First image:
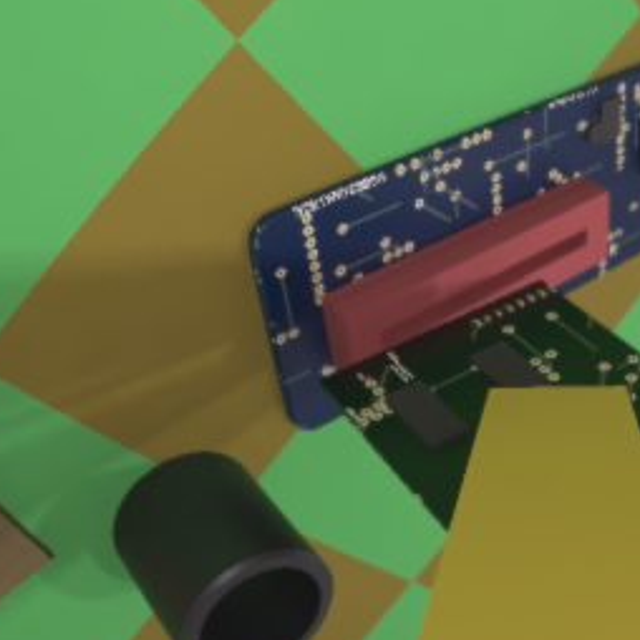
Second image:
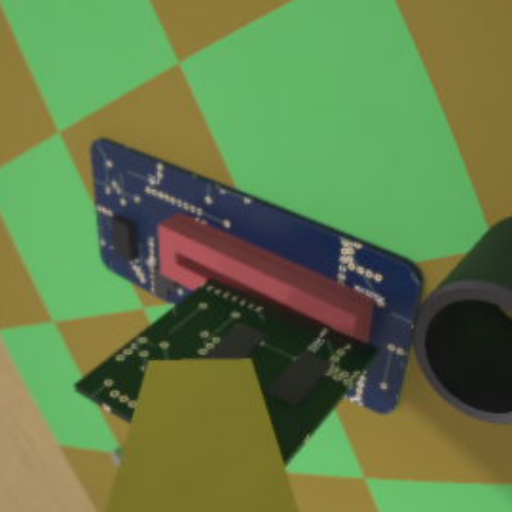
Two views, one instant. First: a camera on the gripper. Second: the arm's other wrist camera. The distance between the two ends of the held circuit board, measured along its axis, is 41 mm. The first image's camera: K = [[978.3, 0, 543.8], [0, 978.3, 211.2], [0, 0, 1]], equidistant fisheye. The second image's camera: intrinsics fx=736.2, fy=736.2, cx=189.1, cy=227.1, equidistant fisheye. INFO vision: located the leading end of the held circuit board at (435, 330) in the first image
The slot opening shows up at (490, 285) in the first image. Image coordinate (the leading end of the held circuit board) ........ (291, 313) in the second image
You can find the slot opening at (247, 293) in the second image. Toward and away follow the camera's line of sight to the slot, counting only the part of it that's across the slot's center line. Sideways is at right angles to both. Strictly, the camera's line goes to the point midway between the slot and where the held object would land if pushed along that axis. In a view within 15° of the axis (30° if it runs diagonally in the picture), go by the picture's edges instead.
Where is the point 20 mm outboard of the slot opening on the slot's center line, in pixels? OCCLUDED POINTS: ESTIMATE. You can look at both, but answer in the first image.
(579, 345)
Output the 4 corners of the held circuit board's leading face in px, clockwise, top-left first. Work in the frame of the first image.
(319, 378), (539, 278), (539, 286), (321, 386)
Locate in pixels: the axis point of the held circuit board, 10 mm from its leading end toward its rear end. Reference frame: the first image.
(473, 364)
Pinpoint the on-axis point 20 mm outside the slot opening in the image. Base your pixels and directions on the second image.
(183, 340)
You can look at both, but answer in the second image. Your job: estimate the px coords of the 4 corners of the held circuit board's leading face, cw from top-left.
(211, 276), (379, 347), (378, 353), (211, 283)
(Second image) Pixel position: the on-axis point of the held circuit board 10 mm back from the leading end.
(263, 340)
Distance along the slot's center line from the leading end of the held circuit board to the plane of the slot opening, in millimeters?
1.5 mm
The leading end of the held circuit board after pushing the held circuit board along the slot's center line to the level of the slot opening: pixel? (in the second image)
(295, 310)
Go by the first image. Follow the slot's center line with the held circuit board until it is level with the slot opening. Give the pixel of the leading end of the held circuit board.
(429, 325)
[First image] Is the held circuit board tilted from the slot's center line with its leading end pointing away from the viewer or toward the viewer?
away
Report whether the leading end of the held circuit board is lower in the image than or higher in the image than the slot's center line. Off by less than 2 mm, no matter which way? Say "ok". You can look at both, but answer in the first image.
lower
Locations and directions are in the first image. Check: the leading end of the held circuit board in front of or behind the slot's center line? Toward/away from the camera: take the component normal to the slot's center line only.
in front
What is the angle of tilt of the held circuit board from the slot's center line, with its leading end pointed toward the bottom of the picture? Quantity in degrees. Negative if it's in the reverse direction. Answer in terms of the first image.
-3
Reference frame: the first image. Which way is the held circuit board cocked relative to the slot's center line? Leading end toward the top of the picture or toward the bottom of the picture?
up
